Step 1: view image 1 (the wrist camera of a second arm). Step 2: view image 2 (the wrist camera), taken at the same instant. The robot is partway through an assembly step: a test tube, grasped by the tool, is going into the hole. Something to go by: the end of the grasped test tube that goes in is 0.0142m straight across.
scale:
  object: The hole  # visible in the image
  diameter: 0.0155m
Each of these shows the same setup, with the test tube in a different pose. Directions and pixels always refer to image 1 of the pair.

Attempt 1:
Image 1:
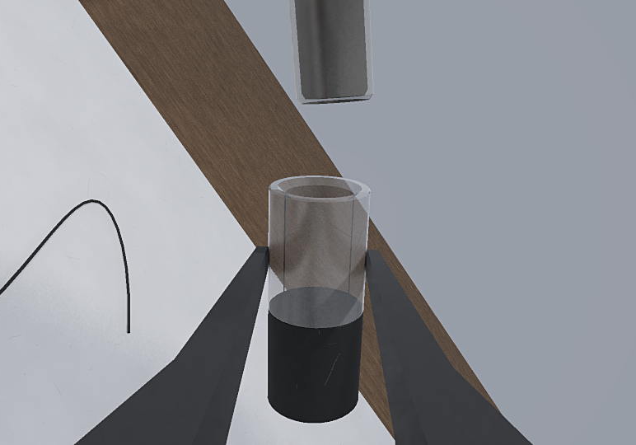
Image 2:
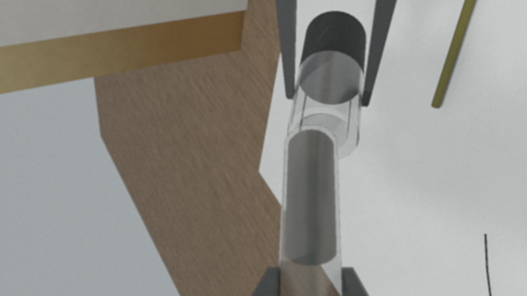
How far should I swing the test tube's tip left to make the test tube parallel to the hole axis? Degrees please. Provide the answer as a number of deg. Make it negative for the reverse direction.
6
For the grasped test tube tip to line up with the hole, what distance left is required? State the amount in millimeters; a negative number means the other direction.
2.5
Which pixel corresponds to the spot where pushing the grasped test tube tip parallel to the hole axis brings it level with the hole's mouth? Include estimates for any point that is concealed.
[331, 208]
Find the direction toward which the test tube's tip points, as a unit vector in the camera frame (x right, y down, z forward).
[0.07, 0.97, 0.24]

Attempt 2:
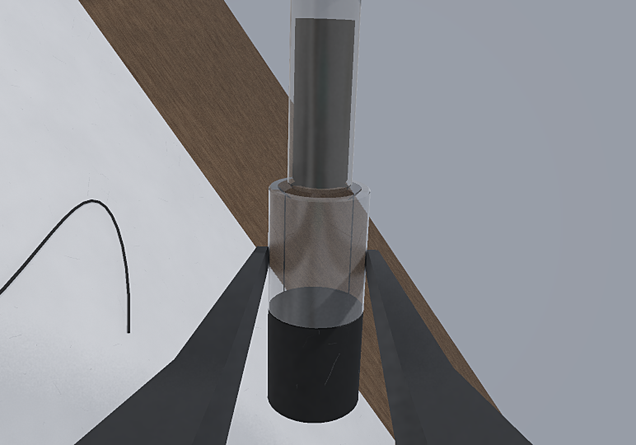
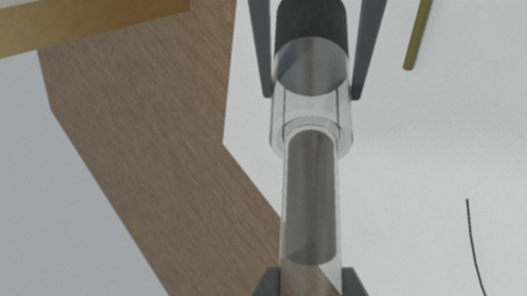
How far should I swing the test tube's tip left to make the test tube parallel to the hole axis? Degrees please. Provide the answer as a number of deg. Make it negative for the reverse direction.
0
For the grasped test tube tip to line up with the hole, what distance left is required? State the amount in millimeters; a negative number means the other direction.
0.0
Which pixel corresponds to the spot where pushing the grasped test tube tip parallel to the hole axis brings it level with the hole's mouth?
[319, 186]
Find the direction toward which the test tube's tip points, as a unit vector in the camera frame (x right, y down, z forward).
[-0.03, 0.95, 0.31]

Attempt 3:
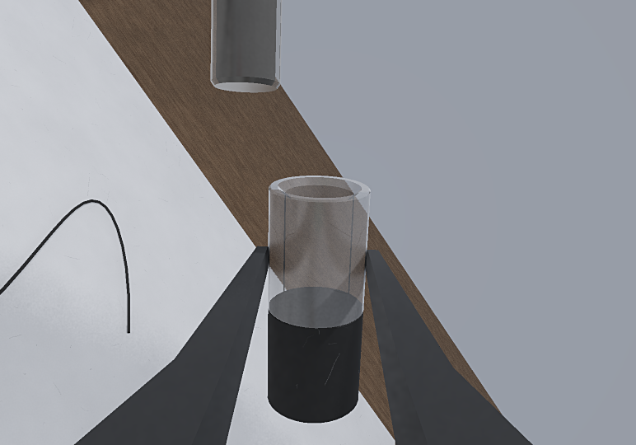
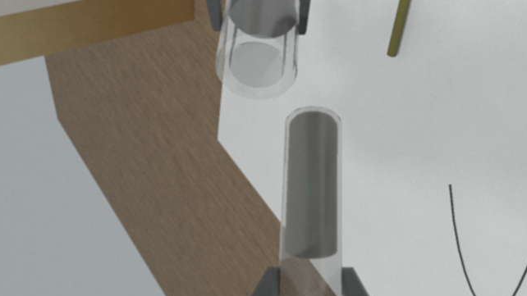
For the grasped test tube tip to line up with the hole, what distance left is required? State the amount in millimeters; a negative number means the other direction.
-16.0
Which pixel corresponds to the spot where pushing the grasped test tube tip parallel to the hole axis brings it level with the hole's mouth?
[246, 186]
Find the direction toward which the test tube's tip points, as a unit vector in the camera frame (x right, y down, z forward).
[-0.02, 1.00, 0.07]

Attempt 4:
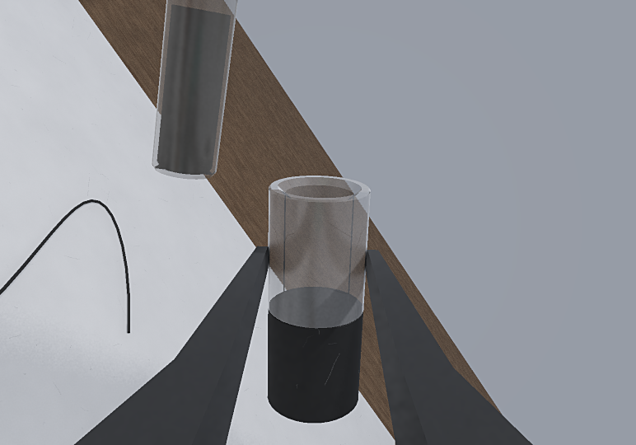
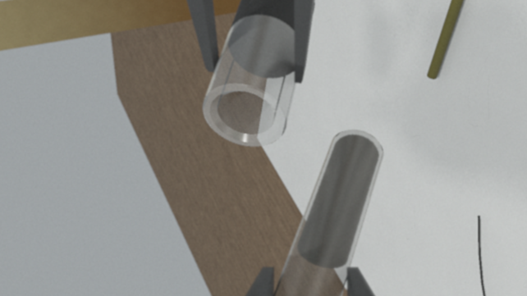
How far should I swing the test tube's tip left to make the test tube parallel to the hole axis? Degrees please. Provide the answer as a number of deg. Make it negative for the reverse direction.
-8
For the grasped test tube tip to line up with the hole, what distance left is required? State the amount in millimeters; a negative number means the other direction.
-29.9
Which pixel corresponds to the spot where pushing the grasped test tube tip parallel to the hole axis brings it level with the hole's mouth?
[184, 178]
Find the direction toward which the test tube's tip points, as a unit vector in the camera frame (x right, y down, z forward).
[-0.18, 0.94, 0.30]

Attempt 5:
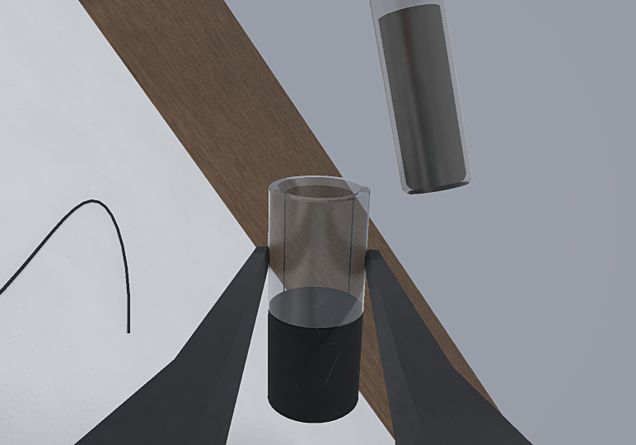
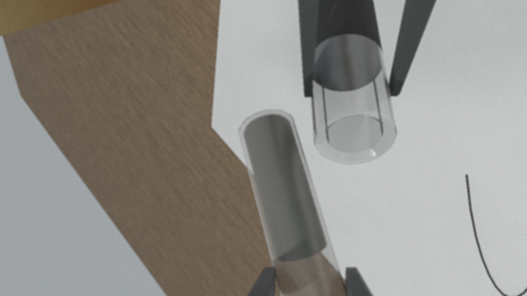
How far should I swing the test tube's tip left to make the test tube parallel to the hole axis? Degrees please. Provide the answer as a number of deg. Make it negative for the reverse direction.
14
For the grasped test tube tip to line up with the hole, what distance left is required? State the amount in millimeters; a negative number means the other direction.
24.8
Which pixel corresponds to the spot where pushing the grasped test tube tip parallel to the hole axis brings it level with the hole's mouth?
[436, 202]
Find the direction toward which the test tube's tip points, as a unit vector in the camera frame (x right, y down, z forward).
[0.19, 0.97, 0.13]
